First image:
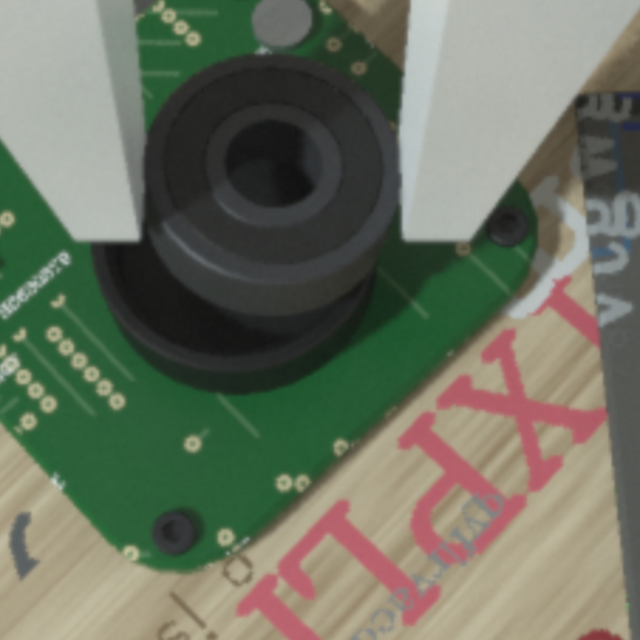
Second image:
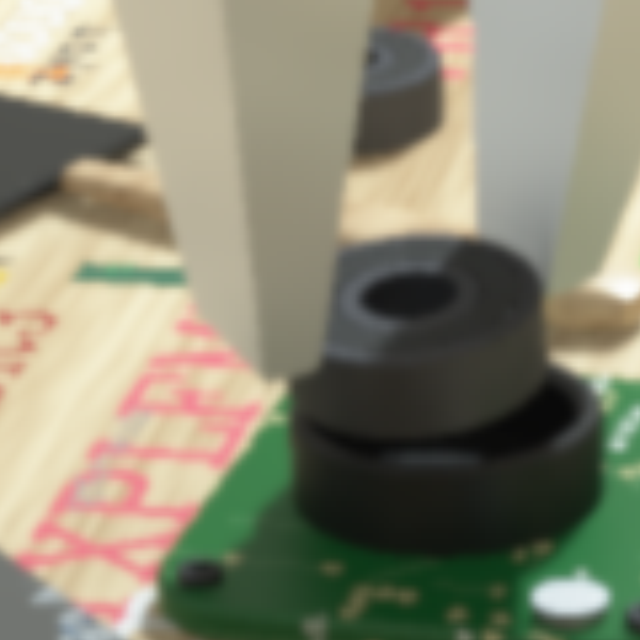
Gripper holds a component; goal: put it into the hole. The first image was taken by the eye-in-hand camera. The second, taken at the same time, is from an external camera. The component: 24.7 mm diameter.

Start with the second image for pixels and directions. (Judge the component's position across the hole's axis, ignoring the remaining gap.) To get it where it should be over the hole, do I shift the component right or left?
right
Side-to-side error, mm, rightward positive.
-3 mm
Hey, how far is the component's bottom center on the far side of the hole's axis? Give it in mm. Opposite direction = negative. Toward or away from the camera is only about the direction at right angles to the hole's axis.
-3
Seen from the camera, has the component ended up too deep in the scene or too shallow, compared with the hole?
Too shallow
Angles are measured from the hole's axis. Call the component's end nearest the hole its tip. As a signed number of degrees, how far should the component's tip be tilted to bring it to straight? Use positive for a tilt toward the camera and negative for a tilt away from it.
+7°
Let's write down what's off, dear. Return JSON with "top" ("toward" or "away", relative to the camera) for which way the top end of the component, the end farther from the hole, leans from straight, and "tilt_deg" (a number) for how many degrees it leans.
{"top": "toward", "tilt_deg": 7}
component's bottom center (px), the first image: (268, 200)
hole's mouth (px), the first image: (233, 231)
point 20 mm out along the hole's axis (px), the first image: (219, 148)
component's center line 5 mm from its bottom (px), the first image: (271, 177)
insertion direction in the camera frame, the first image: [0.04, 0.31, 0.95]
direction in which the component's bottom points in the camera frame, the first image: [-0.07, 0.37, 0.93]
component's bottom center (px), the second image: (416, 368)
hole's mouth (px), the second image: (445, 405)
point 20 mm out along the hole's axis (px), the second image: (440, 207)
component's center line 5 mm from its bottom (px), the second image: (411, 322)
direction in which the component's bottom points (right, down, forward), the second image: [0.12, 0.84, 0.53]
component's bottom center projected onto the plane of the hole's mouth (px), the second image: (417, 418)
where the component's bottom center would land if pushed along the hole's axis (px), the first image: (270, 220)
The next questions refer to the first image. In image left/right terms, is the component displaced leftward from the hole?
No
